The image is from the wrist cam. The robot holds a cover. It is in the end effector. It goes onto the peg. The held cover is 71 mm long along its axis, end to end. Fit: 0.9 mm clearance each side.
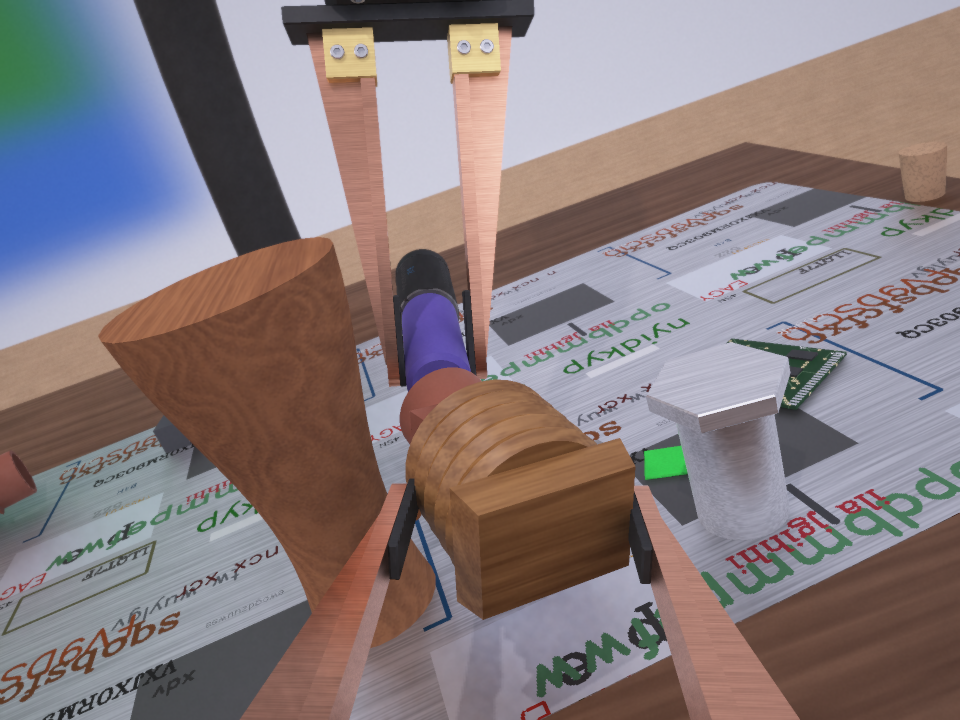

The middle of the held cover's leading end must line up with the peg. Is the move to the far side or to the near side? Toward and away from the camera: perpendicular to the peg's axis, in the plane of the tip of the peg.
far side
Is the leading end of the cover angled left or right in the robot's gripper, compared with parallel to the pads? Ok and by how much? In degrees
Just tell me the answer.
left, 27°
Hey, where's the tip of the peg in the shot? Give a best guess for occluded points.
[439, 384]
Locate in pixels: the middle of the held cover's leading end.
[444, 410]
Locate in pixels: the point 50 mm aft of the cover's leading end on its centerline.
[518, 495]
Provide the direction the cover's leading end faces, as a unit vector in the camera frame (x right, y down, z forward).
[-0.42, -0.37, 0.83]
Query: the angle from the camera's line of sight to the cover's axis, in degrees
35°
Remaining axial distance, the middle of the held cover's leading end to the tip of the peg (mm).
25.4 mm
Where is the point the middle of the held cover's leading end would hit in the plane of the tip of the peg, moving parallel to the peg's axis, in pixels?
[438, 373]
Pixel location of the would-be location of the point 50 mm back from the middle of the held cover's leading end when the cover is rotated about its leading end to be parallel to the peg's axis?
[460, 512]
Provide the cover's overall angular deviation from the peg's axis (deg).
18°
